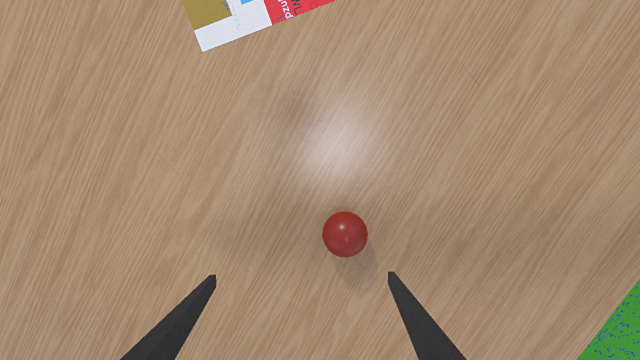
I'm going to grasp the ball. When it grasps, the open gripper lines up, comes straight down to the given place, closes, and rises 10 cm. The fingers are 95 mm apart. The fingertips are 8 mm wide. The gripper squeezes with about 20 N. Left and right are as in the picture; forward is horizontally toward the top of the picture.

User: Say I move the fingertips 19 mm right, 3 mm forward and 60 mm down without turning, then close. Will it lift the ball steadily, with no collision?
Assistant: Yes.

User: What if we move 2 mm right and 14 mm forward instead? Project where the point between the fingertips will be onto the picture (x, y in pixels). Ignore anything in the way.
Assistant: (305, 254)

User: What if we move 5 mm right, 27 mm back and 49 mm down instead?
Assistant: (312, 279)

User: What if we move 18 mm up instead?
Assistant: (300, 296)

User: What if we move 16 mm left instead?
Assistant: (273, 278)

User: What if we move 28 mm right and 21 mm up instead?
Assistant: (357, 300)

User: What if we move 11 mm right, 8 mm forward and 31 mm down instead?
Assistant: (322, 243)

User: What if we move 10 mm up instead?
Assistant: (301, 288)
